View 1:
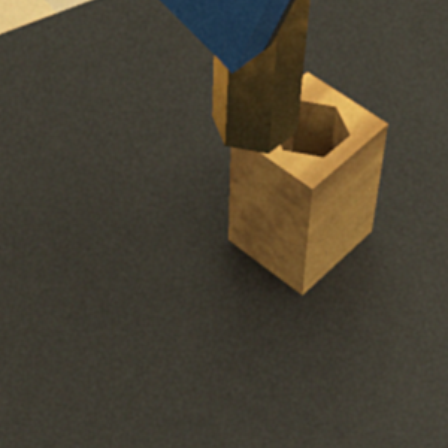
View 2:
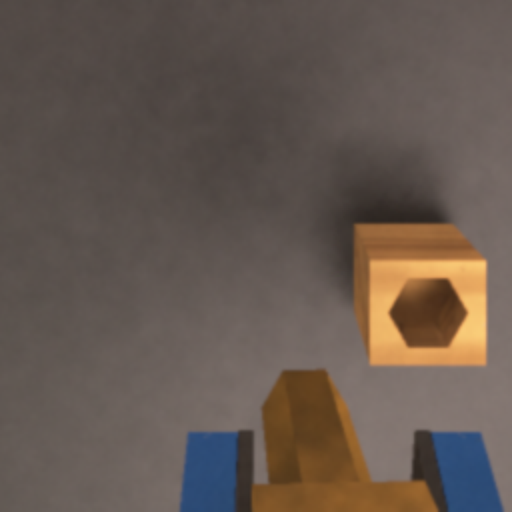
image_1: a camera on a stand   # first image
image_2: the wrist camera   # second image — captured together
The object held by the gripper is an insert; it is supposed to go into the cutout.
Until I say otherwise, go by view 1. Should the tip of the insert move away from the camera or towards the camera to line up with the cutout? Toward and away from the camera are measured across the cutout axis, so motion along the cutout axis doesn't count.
Away
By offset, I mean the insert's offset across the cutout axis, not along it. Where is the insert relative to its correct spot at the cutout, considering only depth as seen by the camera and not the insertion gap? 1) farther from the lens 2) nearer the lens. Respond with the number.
2
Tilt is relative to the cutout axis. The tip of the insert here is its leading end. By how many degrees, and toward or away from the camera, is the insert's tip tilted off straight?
3 degrees, toward the camera.
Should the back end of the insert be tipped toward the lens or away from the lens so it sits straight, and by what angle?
Toward the lens, 3°
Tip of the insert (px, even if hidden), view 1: [254, 126]
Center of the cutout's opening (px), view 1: [309, 128]
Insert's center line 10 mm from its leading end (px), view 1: [258, 71]
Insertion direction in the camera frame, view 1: [-0.02, 0.70, 0.71]
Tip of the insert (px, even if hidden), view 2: [304, 405]
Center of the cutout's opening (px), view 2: [428, 313]
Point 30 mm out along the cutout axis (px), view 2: [468, 385]
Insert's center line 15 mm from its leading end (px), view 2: [314, 453]
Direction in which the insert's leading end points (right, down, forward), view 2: [-0.04, 0.00, 1.00]
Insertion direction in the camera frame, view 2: [0.00, -0.01, 1.00]
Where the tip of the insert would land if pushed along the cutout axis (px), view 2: [298, 351]
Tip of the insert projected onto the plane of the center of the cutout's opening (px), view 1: [250, 224]
